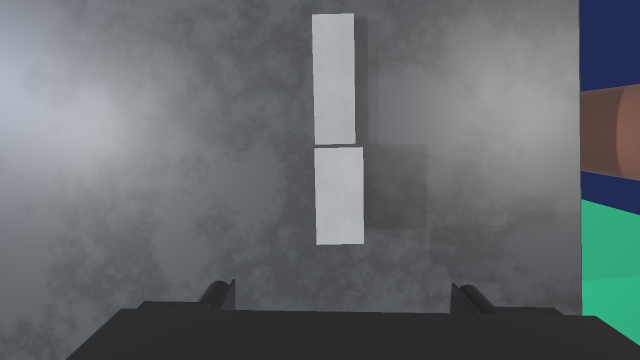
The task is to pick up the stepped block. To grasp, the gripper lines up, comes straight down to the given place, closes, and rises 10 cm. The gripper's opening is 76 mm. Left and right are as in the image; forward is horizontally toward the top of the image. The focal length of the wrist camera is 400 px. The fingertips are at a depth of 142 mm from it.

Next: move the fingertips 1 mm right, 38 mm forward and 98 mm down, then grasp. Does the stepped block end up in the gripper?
Yes
